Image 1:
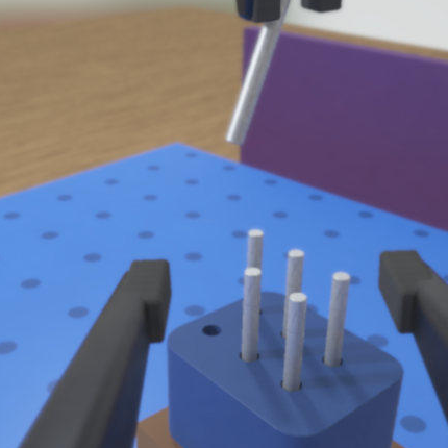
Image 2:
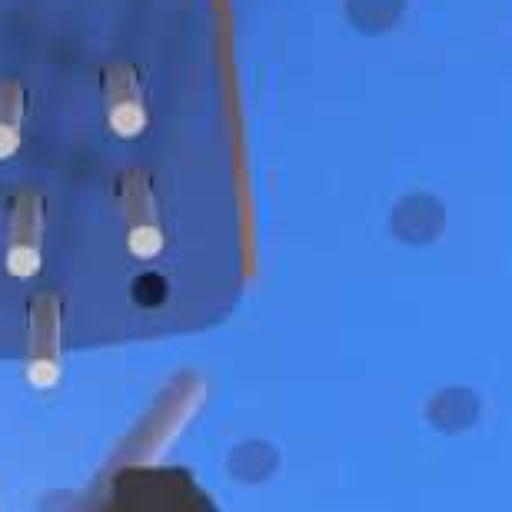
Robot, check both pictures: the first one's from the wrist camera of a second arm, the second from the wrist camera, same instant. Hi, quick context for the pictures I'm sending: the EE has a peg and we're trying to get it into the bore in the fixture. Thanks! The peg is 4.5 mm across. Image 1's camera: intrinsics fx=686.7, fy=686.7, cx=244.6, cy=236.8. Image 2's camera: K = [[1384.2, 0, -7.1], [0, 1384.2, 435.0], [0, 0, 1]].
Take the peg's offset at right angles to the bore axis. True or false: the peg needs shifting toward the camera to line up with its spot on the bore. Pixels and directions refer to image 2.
False

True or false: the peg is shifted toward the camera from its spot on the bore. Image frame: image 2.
True

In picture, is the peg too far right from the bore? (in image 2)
Yes

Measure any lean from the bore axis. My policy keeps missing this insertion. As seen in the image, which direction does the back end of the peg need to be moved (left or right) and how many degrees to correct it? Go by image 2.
Right, 20 degrees

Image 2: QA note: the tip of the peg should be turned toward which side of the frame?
Left
